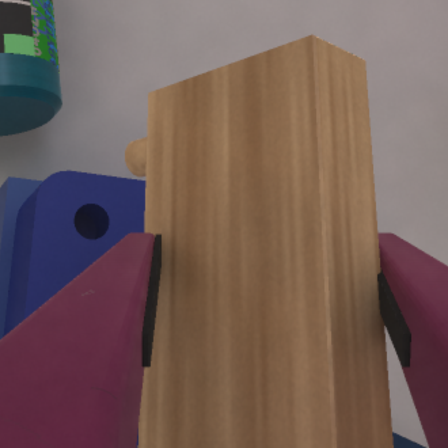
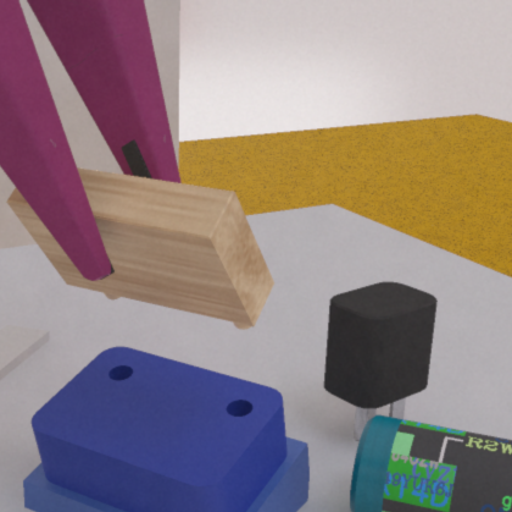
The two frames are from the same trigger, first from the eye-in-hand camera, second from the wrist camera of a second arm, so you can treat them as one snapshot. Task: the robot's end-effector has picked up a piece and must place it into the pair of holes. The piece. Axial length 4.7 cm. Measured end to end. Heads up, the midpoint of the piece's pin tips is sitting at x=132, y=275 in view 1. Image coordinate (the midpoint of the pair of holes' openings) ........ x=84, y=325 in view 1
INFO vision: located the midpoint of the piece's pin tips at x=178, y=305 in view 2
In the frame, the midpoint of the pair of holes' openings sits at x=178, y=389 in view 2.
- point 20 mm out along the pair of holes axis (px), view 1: x=113, y=311
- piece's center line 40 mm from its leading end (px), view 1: x=313, y=243
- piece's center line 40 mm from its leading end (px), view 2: x=125, y=214
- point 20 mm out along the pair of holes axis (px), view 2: x=169, y=334
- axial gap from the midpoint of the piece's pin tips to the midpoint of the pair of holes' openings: 31.3 mm
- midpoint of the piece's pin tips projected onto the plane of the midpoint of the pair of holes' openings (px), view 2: x=191, y=393
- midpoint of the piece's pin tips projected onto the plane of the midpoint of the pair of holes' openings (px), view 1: x=84, y=301
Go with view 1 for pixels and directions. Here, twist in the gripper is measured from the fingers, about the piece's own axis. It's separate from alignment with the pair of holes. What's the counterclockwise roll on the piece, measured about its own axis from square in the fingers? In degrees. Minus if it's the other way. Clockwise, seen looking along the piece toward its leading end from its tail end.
0
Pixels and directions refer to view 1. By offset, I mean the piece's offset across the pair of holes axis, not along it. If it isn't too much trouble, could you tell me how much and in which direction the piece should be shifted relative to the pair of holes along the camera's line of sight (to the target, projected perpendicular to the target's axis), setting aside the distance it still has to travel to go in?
2.1 mm toward the camera
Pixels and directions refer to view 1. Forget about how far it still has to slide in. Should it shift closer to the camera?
Yes
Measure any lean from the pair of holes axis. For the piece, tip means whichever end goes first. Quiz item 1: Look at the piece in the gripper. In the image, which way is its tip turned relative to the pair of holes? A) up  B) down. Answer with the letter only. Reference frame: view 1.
A
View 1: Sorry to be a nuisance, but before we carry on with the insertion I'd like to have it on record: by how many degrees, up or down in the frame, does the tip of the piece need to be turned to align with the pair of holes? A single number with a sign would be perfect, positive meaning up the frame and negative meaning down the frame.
-11°
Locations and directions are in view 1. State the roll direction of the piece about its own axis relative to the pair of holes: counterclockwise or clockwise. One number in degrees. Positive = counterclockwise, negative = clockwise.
1
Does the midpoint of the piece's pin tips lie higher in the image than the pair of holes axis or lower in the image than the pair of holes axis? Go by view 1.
higher
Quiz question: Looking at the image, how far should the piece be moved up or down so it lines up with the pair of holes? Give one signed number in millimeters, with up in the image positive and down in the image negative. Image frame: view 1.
-4.2 mm
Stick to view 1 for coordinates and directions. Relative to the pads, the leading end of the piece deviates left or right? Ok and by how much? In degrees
left, 46°
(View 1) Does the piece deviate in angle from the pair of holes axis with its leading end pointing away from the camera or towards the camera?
towards
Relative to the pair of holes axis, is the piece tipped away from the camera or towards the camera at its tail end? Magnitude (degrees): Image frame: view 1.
away, 21°
